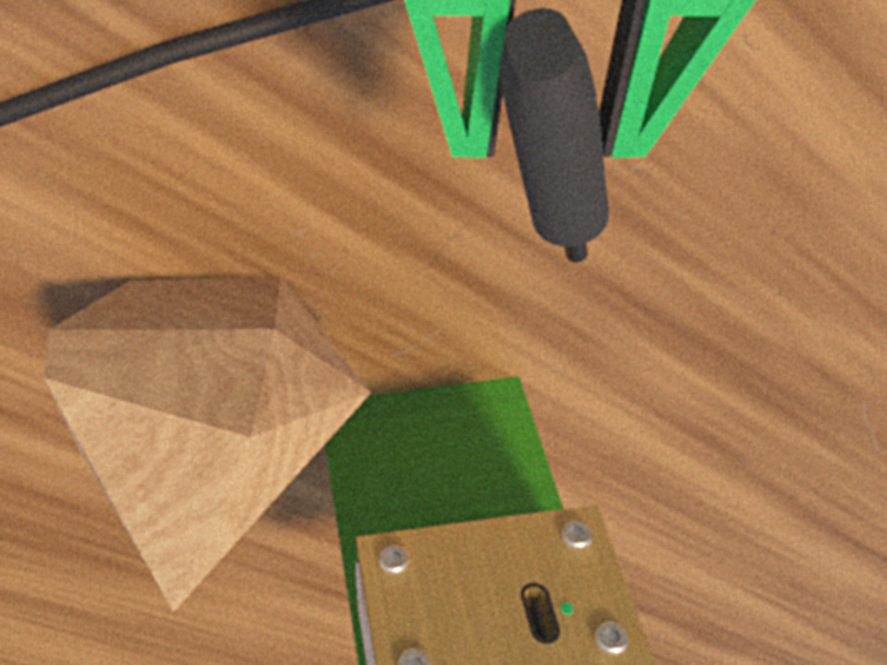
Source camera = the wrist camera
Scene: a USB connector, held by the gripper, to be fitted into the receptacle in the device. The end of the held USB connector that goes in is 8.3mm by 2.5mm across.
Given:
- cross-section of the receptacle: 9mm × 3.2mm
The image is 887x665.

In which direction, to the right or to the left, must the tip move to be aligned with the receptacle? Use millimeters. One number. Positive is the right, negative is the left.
3.6
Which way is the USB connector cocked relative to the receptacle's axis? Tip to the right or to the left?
Right
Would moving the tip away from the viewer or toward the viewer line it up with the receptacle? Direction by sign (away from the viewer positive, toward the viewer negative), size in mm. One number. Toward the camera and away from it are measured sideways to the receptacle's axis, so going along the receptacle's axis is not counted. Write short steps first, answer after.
Tip at (571, 231), receptacle at (540, 612)
Gap along the axis ≈ 79.2 mm
Pushed straight in, it lands at (522, 581)
Its miss has a component of 26.5 px away from the viewer
Scale that way ≈ 5.62 px/mm
Offset = 26.5 / 5.62 = 4.7 mm
Answer: -4.7
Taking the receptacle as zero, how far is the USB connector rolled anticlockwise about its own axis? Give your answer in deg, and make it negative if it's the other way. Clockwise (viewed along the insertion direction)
-6
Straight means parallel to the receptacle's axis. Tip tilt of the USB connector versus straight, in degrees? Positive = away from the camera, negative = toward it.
+20°
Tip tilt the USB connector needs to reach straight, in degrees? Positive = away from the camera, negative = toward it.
-20°
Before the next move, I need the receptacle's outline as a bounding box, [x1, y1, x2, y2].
[525, 587, 555, 639]
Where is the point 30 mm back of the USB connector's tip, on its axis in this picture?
(545, 75)
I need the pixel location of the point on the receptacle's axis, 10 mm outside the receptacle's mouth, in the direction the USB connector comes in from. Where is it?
(545, 581)
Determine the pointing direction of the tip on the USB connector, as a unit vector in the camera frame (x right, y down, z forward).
[0.30, 0.47, 0.83]
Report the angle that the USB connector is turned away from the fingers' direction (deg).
29 degrees
